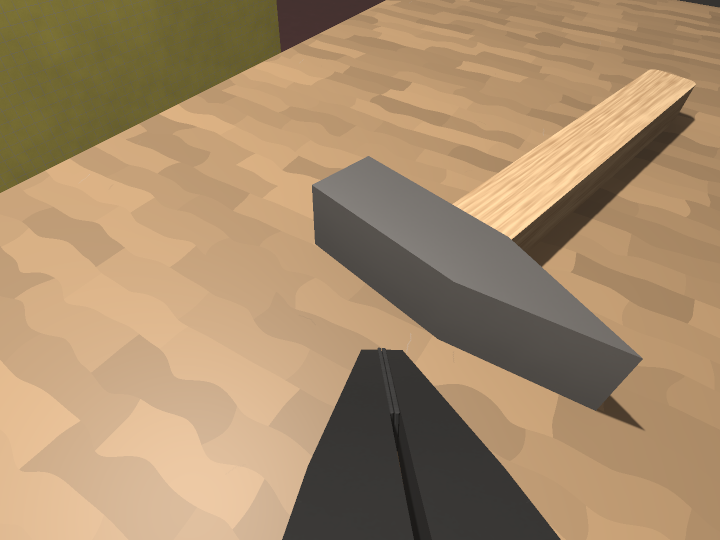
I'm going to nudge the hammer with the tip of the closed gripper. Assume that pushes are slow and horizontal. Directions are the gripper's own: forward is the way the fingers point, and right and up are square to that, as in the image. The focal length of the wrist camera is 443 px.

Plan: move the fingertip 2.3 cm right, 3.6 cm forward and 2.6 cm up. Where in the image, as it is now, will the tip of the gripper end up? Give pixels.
(441, 253)

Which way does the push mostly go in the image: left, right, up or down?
up

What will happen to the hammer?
It slides along with almost no turn.
